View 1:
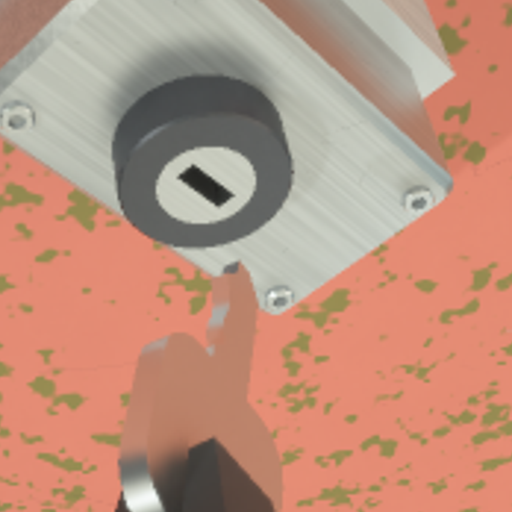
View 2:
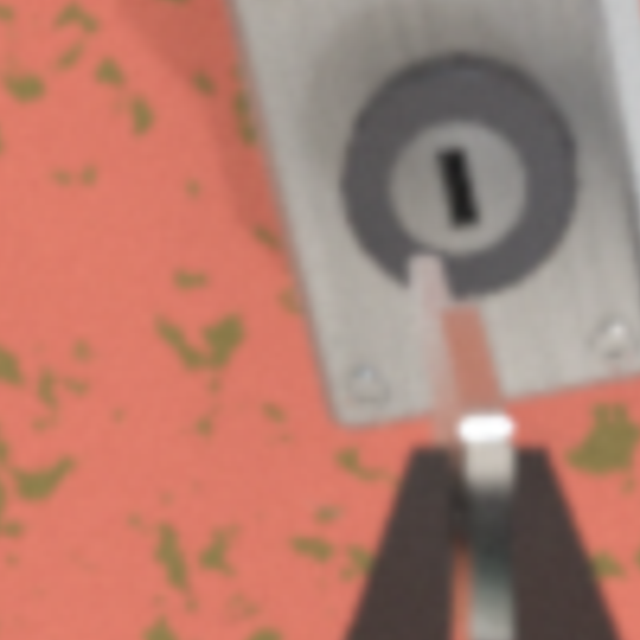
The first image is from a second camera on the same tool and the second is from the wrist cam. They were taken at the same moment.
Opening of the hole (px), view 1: (206, 186)
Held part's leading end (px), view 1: (236, 269)
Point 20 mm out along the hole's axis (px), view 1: (227, 290)
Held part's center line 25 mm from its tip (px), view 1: (216, 412)
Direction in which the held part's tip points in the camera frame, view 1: [0.11, -0.73, 0.67]
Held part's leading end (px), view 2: (422, 276)
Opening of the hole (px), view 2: (458, 188)
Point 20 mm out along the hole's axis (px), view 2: (453, 246)
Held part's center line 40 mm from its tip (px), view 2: (480, 521)
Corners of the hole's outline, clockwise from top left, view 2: (434, 151), (464, 145), (481, 224), (452, 230)
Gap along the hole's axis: 20.5 mm
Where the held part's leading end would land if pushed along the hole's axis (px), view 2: (429, 214)
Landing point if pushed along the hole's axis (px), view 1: (214, 163)
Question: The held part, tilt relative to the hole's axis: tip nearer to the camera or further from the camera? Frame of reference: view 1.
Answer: Further
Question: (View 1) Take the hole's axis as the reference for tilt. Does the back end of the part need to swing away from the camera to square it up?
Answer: Yes
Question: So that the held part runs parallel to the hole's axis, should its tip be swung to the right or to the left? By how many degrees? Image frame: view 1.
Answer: Left, 13 degrees
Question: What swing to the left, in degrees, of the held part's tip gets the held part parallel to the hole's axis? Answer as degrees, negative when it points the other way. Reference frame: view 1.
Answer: 13
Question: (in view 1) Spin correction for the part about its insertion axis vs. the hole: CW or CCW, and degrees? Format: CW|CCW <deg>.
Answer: CCW 11
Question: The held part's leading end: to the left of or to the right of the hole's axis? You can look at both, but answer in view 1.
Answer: Right
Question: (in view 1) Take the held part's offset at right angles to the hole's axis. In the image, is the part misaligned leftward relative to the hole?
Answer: No
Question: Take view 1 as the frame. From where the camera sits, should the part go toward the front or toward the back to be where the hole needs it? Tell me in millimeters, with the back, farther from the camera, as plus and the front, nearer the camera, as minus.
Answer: +3.8 mm
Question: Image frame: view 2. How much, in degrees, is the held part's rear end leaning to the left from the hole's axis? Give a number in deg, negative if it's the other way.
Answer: -10
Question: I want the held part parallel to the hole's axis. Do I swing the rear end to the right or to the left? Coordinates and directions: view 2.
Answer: Left
